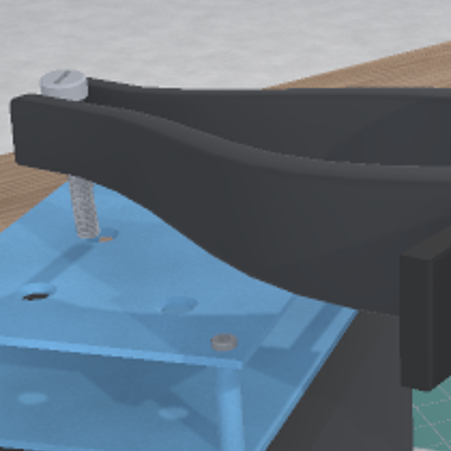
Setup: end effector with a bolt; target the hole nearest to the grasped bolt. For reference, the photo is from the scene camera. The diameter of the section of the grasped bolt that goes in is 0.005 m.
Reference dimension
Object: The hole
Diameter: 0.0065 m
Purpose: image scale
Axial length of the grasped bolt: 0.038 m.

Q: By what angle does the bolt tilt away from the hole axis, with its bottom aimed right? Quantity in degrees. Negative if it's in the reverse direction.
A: 2.5
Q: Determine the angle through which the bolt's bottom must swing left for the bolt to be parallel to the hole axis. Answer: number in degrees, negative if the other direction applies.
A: 2.5
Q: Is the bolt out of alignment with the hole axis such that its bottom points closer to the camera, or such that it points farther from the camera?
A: Farther
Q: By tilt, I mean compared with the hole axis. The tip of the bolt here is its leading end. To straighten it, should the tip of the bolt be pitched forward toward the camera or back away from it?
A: The tip should be pitched forward toward the camera.
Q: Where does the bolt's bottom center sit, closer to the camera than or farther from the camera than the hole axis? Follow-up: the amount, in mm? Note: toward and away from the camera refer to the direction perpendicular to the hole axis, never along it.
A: Closer, 3.4 mm
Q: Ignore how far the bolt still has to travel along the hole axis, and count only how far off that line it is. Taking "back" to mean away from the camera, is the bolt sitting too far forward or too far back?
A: too far forward
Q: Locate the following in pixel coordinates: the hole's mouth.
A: [100, 234]
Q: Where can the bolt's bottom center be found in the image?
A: [88, 233]
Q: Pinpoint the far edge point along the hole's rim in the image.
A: [99, 229]
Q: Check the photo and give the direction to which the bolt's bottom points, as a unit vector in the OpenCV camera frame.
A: [-0.03, 0.85, 0.52]
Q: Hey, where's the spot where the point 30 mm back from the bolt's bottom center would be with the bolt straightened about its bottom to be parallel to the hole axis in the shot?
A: [74, 106]
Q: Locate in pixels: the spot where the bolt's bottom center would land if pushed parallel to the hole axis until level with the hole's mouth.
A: [89, 241]
